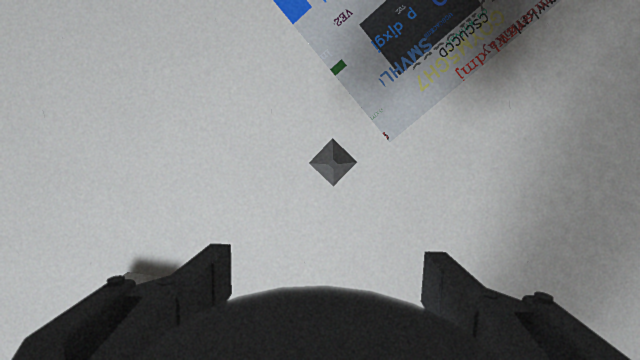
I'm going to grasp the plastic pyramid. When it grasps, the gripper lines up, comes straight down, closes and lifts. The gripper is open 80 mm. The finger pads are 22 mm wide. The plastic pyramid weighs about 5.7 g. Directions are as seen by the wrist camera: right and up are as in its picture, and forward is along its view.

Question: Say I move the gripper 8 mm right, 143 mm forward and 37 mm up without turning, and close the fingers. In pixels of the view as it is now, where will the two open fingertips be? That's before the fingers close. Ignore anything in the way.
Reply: (286, 180) and (378, 183)

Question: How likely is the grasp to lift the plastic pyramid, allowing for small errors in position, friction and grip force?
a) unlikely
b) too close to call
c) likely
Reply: a

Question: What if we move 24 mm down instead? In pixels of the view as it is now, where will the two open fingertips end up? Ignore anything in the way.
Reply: (231, 326) and (422, 334)

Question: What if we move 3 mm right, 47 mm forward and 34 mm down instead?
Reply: (260, 306) and (401, 312)

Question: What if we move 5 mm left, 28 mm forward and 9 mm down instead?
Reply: (237, 271) and (395, 277)

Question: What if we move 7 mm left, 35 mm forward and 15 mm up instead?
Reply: (236, 222) and (387, 227)

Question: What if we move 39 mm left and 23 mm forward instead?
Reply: (164, 256) and (326, 262)

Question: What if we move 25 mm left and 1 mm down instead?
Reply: (172, 271) and (362, 278)

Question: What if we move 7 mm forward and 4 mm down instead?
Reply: (235, 273) and (417, 280)
